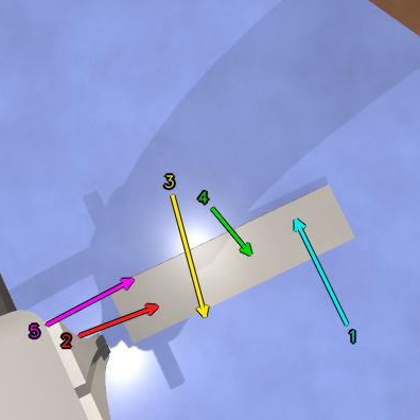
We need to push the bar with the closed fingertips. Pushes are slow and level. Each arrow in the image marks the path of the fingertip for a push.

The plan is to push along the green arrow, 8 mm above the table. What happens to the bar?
It slides, and turns clockwise by about 20° (seen from above).
